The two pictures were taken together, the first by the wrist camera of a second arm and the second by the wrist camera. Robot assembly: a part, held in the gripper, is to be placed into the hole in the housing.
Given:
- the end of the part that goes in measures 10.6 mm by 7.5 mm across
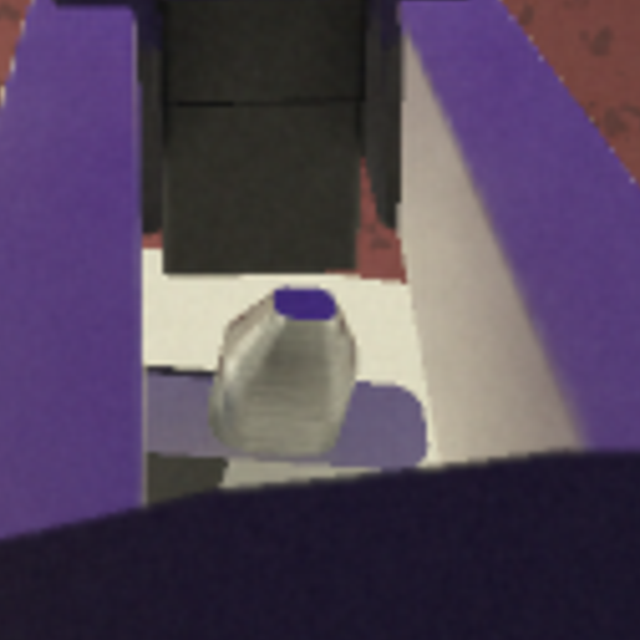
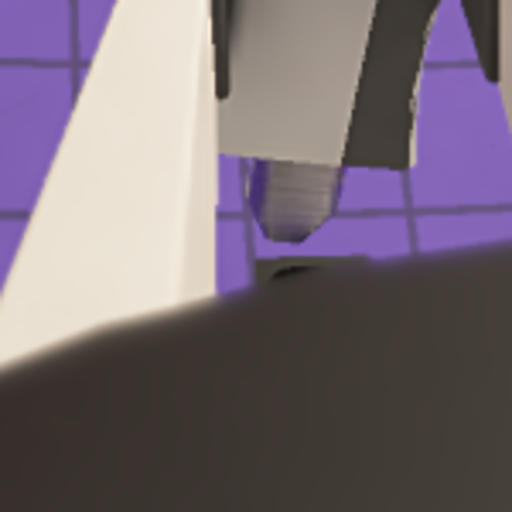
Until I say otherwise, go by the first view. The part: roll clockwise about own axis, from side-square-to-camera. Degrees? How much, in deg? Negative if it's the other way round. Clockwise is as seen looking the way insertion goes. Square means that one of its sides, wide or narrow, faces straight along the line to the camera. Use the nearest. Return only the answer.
14
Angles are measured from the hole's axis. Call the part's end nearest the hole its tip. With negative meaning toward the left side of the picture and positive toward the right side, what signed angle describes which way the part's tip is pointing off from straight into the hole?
+9°
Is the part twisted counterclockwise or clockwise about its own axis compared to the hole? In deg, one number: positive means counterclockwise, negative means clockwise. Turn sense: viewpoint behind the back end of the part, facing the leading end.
0
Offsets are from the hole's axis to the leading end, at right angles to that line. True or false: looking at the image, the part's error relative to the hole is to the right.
True
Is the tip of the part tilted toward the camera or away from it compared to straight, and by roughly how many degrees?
Toward the camera, 8°
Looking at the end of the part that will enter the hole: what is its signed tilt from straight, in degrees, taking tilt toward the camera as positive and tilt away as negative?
8°
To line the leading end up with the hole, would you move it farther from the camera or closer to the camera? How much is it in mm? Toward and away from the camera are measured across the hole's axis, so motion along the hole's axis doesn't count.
2.0 mm closer
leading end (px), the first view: [304, 303]
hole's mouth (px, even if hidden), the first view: [257, 229]
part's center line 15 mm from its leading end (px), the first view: [271, 425]
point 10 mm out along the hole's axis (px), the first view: [255, 332]
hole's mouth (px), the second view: [315, 290]
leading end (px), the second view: [283, 233]
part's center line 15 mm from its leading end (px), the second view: [305, 130]
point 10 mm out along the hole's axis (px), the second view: [318, 235]
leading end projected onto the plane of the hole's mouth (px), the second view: [282, 280]
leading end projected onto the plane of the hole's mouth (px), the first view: [307, 214]
